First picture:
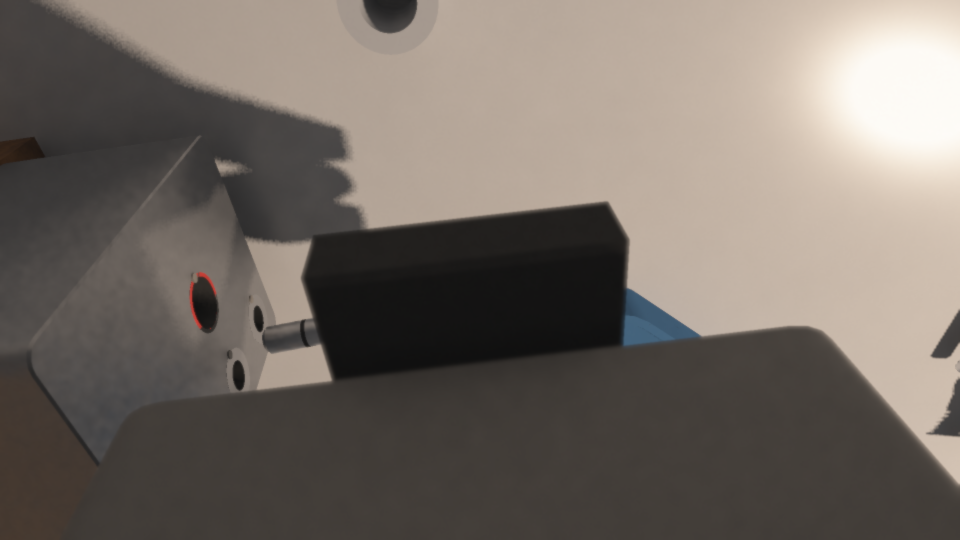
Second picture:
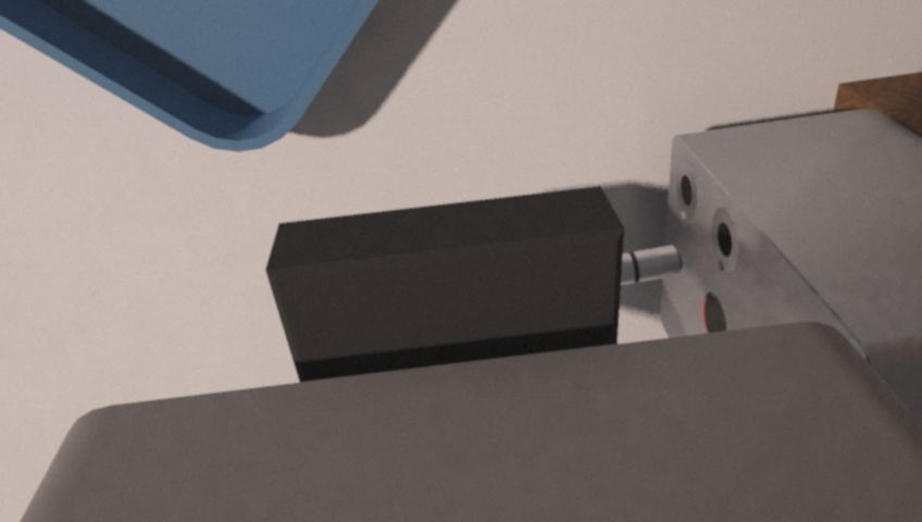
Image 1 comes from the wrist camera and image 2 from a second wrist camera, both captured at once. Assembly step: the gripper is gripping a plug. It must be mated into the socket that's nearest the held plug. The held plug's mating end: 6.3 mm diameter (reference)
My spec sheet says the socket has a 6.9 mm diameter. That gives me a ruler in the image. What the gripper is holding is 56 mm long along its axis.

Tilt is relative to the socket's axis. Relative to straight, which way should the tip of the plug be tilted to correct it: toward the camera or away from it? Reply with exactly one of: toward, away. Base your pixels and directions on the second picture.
away
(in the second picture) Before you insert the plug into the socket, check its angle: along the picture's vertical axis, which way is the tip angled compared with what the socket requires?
Up
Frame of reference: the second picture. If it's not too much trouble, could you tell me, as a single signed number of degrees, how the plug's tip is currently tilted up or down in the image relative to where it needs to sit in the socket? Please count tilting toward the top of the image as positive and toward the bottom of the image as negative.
+2°
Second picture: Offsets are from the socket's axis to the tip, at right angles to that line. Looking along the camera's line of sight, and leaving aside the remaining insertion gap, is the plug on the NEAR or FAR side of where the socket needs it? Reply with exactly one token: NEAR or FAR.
FAR
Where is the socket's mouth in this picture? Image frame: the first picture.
(238, 375)
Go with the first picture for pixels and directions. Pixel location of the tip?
(266, 340)
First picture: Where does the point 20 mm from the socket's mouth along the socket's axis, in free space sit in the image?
(326, 362)
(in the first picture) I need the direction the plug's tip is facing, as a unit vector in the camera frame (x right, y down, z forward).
[-0.98, 0.19, 0.01]
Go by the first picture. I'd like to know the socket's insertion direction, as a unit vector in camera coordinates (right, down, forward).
[-0.99, 0.15, -0.01]
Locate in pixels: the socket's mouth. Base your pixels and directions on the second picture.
(724, 239)
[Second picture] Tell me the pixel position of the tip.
(678, 259)
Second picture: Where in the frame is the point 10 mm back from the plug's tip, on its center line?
(630, 267)
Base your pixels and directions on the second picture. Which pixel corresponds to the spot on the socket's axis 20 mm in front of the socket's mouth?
(623, 253)
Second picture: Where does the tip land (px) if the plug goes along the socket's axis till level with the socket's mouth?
(714, 254)
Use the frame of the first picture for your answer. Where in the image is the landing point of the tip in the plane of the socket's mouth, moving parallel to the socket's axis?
(233, 345)
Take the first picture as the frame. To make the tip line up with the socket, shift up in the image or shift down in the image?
Down
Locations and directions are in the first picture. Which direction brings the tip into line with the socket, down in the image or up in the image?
Down
